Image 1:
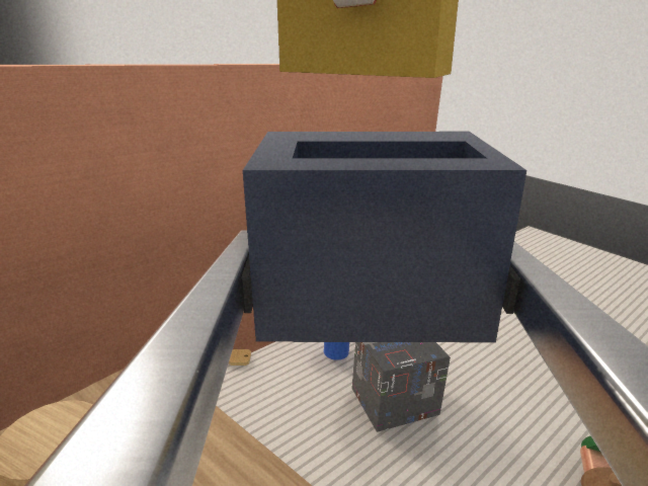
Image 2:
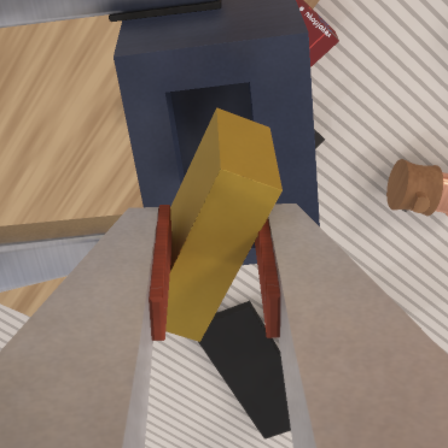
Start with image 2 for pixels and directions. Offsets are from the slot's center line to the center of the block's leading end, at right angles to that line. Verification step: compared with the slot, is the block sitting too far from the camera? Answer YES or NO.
NO
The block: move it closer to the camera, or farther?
Farther
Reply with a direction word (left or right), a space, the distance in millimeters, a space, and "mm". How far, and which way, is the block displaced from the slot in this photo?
left 2.6 mm
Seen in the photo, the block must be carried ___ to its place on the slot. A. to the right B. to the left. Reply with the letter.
A
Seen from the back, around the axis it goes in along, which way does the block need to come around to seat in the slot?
Counterclockwise
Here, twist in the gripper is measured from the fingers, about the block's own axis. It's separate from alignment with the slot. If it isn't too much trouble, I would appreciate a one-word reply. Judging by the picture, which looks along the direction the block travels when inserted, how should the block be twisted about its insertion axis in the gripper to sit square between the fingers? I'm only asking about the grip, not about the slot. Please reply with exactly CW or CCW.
CCW
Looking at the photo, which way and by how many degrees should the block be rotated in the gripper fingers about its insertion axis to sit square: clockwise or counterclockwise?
counterclockwise, 24.1°
